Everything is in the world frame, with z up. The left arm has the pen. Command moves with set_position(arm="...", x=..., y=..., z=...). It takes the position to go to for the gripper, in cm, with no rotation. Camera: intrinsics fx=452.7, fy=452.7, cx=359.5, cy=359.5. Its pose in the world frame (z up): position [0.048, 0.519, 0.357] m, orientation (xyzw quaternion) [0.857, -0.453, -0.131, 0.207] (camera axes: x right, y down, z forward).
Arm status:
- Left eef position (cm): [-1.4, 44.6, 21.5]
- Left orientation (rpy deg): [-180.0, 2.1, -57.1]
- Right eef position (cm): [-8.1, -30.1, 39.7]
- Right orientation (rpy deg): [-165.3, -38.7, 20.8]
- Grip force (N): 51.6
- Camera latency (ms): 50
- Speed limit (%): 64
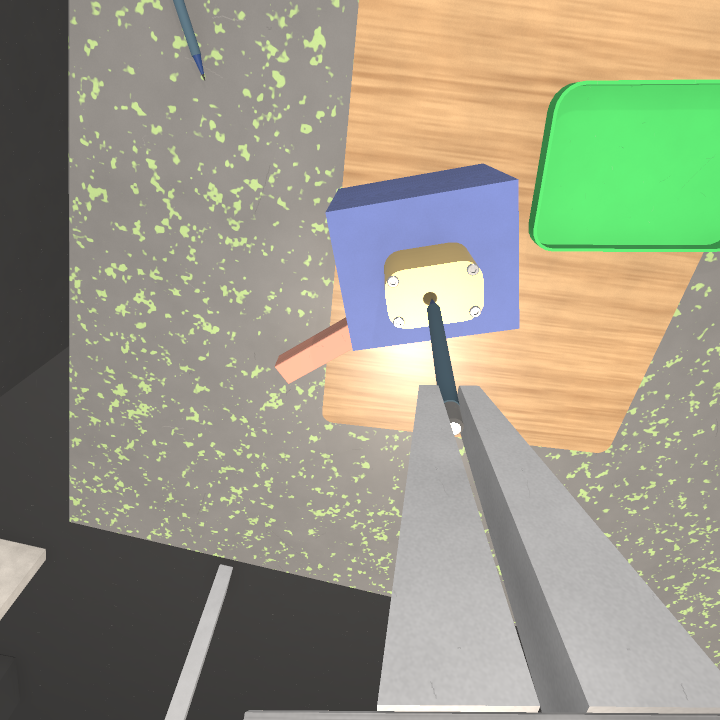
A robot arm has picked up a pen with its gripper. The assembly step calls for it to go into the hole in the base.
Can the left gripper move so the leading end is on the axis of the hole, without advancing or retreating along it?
set_position(arm="left", x=-1.5, y=44.6, z=21.5)
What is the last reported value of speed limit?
64%
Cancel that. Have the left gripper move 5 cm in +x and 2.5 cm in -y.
set_position(arm="left", x=3.6, y=42.1, z=21.5)
